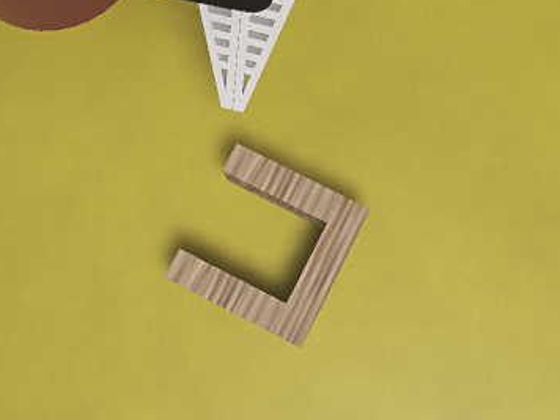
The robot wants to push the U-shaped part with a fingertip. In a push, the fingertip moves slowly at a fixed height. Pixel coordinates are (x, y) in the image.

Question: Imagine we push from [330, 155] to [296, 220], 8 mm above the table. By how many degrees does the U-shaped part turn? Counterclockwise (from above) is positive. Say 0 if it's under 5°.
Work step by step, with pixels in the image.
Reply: In the image, it goes mostly down.
The center of mass is at [281, 252].
The push's line passes through the center of mass.
Pushing down, through the center of mass, slides it with almost no turn.
Answer: 0
